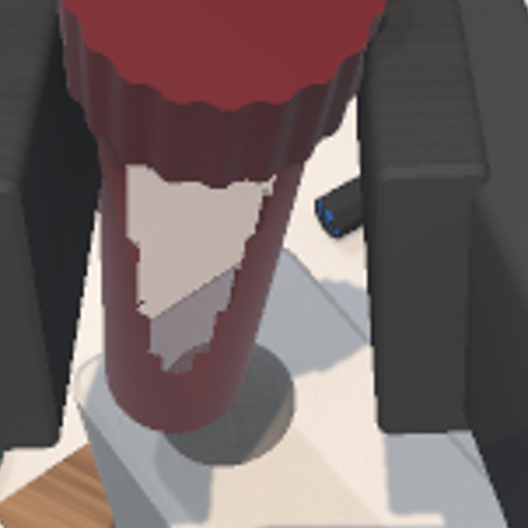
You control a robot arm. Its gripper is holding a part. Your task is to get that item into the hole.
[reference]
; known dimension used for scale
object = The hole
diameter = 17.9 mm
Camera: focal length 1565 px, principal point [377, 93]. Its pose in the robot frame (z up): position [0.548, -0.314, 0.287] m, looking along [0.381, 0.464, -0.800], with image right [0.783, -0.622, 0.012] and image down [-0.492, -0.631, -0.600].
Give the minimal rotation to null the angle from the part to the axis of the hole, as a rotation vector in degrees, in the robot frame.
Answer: [-14, 1, 0]
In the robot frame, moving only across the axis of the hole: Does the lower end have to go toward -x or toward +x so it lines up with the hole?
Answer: +x
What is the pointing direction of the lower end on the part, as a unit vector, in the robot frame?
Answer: [0.02, 0.25, -0.97]
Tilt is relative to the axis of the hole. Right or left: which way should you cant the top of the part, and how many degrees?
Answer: Left, 5 degrees
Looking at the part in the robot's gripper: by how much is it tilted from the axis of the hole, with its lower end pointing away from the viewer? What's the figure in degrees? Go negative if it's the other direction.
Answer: 14
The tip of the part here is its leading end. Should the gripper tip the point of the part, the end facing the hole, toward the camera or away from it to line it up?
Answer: Toward the camera
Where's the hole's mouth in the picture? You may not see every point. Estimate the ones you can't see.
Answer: [226, 401]
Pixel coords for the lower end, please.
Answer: [175, 365]
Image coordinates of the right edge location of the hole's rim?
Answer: [294, 387]
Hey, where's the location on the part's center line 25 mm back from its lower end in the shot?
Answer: [183, 305]
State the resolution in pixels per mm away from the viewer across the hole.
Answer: 7.1
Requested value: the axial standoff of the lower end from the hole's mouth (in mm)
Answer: 10.8
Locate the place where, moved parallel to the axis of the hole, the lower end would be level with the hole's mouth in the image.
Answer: [183, 404]
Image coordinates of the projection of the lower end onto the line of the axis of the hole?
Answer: [220, 361]
